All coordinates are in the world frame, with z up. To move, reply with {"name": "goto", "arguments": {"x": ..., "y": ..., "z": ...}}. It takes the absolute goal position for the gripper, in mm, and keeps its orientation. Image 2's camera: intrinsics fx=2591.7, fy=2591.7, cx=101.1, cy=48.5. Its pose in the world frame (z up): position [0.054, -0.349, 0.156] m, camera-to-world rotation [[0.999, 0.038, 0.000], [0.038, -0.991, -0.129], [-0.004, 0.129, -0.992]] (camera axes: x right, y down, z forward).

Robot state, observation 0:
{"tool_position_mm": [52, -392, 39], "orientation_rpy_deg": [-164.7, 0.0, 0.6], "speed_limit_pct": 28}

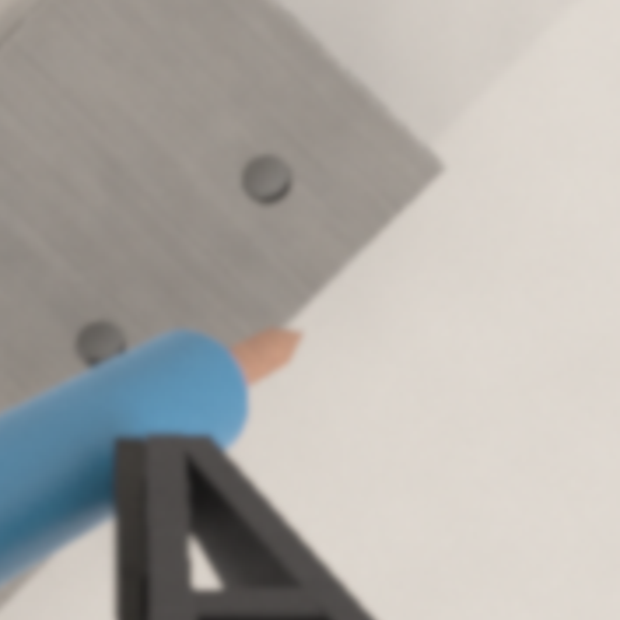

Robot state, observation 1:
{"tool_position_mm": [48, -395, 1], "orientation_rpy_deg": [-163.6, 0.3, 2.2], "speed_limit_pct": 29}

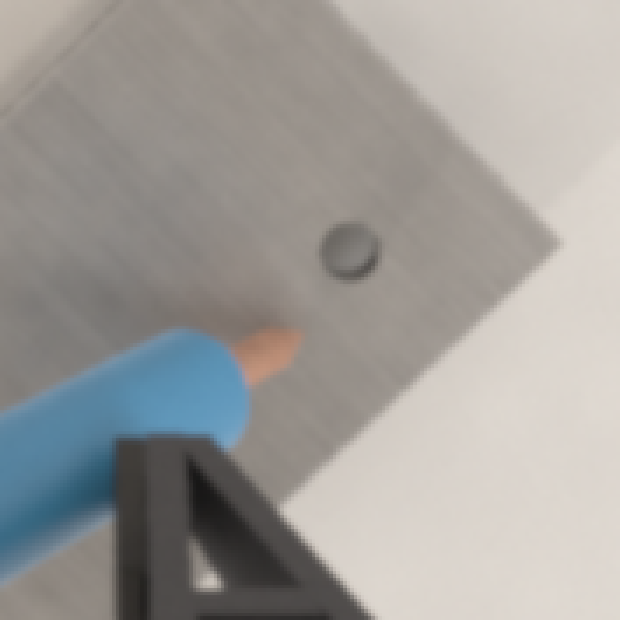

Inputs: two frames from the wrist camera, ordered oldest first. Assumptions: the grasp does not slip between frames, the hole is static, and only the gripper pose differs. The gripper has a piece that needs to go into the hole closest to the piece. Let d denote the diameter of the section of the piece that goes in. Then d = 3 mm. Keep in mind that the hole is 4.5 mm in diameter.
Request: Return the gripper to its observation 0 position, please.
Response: {"name": "goto", "arguments": {"x": 52, "y": -392, "z": 39}}
